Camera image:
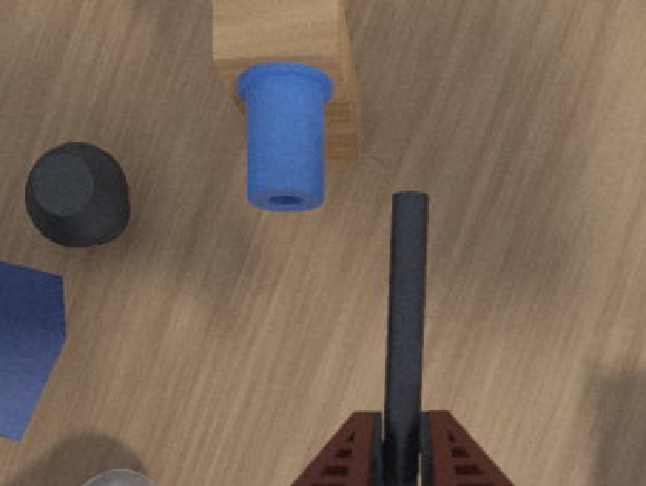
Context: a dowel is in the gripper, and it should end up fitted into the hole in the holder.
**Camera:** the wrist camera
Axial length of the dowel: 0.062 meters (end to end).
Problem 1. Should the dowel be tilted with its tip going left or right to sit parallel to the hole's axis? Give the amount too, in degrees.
left, 3°
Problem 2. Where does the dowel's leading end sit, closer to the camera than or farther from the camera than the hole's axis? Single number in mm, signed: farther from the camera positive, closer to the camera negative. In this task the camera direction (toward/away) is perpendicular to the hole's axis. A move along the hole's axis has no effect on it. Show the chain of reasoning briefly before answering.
Tip at [410, 196], hole at [286, 201]
Gap along the axis ≈ 9.2 mm
Pushed straight in, it lands at [410, 146]
Its miss has a component of 54.1 px closer to the camera
Scale that way ≈ 1.68 px/mm
Offset = 54.1 / 1.68 = 32.2 mm
=> -32.2
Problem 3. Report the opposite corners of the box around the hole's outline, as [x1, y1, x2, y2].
[269, 196, 302, 206]
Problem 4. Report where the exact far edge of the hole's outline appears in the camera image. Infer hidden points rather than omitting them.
[287, 206]
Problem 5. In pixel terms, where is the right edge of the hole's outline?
[302, 201]
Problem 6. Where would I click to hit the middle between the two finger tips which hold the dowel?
[401, 438]
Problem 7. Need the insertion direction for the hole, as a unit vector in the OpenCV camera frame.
[-0.01, -1.00, 0.01]
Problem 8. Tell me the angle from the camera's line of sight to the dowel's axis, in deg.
73°
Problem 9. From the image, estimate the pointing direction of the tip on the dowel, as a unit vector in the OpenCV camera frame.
[0.04, -1.00, 0.01]
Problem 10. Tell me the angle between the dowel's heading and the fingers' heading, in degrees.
66°
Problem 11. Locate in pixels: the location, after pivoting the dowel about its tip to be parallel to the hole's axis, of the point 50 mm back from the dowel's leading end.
[413, 470]
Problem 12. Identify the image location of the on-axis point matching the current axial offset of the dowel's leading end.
[286, 243]
